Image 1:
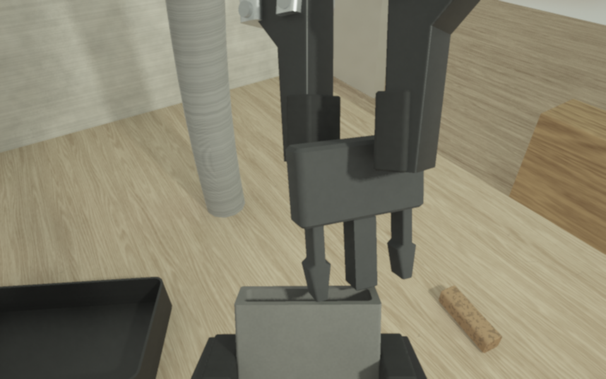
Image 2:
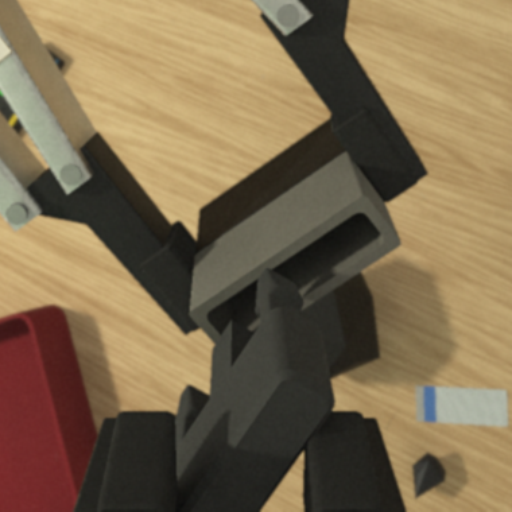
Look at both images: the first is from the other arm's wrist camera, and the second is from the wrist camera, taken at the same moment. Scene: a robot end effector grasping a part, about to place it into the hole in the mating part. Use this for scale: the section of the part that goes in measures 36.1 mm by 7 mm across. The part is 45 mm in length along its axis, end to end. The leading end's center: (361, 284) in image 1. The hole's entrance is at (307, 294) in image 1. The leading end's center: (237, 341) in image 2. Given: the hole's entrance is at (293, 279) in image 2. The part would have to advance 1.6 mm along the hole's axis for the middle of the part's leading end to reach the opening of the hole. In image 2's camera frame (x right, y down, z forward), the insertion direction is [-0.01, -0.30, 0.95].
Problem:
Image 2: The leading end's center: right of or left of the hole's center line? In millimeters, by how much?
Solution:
Left, 11.8 mm

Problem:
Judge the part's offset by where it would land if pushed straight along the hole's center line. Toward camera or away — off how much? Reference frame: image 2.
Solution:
12.1 mm away from the camera.

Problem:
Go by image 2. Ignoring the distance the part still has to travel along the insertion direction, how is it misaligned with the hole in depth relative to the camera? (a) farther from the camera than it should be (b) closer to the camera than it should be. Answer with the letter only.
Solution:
a

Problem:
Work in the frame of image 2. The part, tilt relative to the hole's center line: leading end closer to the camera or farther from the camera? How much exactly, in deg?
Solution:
Farther, 5°

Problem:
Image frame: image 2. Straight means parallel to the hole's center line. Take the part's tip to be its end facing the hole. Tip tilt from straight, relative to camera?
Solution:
5° away from the camera.

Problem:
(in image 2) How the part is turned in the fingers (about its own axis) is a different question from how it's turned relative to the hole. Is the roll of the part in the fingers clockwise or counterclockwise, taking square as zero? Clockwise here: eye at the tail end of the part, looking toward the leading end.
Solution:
Clockwise

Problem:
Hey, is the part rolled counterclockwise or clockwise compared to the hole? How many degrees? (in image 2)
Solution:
Counterclockwise, 21°
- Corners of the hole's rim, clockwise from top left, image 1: (246, 289), (368, 288), (373, 300), (242, 301)
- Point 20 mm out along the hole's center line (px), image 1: (307, 230)
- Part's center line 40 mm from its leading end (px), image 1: (357, 155)
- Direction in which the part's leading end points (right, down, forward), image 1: [0.06, 0.97, 0.25]
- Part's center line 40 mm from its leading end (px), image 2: (237, 471)
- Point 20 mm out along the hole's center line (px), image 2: (301, 337)
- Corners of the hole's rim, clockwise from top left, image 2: (203, 315), (361, 208), (387, 241), (229, 345)
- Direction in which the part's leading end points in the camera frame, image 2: [-0.01, -0.21, 0.98]
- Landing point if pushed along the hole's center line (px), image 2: (237, 337)
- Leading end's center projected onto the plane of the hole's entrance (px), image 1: (361, 289)
